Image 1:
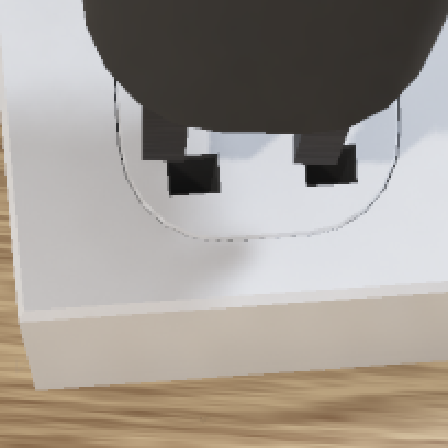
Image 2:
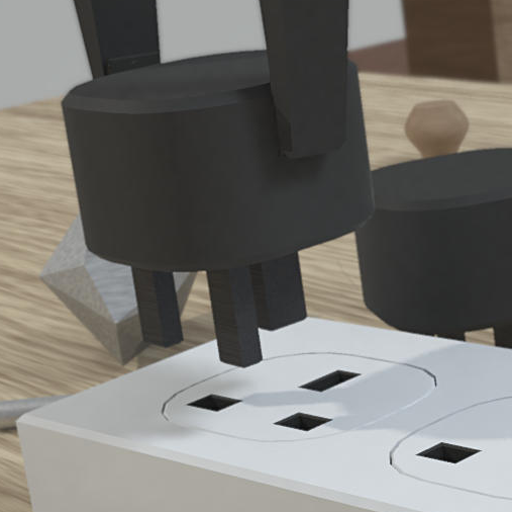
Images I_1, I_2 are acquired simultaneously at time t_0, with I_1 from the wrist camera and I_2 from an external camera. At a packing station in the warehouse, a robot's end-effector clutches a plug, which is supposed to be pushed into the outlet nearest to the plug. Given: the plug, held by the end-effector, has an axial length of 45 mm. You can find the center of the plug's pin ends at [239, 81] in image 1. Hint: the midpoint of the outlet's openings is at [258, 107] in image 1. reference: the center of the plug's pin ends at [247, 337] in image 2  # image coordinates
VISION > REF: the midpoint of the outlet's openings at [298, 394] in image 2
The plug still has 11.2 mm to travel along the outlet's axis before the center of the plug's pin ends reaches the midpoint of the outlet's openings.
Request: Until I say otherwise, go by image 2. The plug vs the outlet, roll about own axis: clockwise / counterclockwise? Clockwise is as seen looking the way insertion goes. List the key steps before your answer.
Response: Across its bottom, its midline runs from [192, 356] to [300, 318]
Matched to the outlet, that would run from [195, 357] to [296, 317]
So it's rolled about 5° clockwise
=> Clockwise
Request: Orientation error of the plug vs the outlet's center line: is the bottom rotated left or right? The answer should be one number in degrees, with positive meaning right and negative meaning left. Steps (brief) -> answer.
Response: Bottom at [247, 337]
30 mm back along its center line: [221, 162]
If it were straight, that would be at [221, 162]
The difference has a component of 0.0 px right
At about 6.15 px/mm, that's 0.0 / 6.15 = 0.0 mm
Its top leans asin(0.0 / 30) = 0° that way
=> 0
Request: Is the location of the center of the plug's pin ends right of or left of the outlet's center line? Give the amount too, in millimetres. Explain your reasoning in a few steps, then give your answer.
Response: Bottom at [247, 337], outlet at [298, 394]
Gap along the axis ≈ 11.2 mm
Pushed straight in, it lands at [256, 399]
Its miss has a component of 42.0 px left
Scale that way ≈ 5.91 px/mm
Offset = 42.0 / 5.91 = 7.1 mm
=> 7.1 mm left
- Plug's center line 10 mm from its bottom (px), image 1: [251, 14]
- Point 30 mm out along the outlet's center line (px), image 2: [274, 223]
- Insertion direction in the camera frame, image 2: [0.11, 0.95, 0.29]
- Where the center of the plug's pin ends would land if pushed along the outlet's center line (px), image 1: [229, 143]
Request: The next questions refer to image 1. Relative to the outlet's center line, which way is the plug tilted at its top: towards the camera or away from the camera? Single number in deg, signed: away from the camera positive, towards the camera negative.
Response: 0
